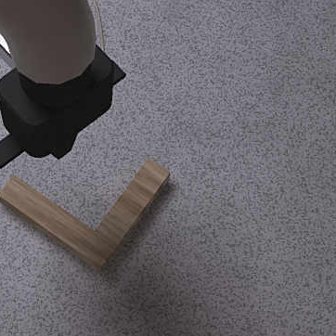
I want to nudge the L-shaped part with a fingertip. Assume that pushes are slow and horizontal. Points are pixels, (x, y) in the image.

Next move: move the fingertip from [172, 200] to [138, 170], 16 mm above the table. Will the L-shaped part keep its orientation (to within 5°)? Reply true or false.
false
